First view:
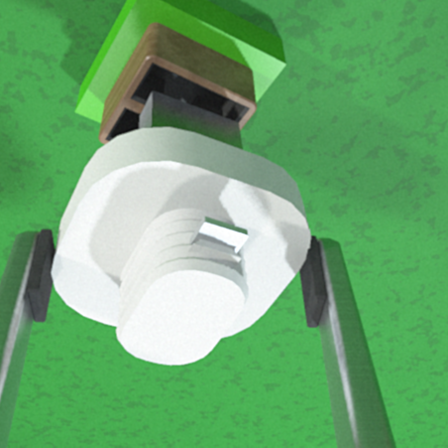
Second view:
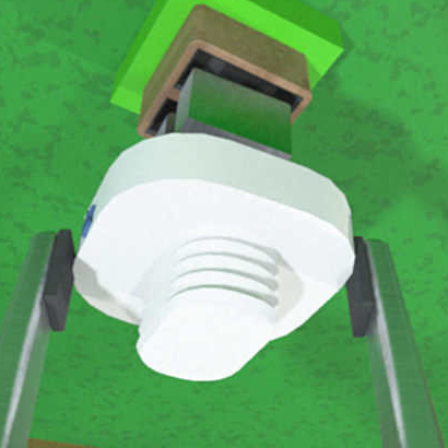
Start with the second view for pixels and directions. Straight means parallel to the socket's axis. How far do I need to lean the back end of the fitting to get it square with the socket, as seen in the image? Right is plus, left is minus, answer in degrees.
2°
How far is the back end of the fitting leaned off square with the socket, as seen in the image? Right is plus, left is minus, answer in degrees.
-2°
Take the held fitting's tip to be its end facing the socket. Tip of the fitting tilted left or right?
Right
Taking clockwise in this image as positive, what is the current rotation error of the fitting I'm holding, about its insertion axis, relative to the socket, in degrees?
-4°
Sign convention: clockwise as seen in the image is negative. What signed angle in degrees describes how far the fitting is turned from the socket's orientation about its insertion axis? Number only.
4
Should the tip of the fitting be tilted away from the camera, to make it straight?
Yes
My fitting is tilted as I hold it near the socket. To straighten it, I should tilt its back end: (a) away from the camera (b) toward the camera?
b
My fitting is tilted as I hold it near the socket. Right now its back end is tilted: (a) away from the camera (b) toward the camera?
a
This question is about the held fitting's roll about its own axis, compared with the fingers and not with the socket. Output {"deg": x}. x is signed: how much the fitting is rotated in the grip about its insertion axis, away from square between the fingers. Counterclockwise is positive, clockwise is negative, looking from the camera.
{"deg": -23}
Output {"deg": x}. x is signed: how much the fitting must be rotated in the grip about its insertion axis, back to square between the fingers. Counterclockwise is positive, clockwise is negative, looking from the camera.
{"deg": 23}
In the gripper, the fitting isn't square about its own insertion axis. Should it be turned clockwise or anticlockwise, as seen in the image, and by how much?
anticlockwise, 23°
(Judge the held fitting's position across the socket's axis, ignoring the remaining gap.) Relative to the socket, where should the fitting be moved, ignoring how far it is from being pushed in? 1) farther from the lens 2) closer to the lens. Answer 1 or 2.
1
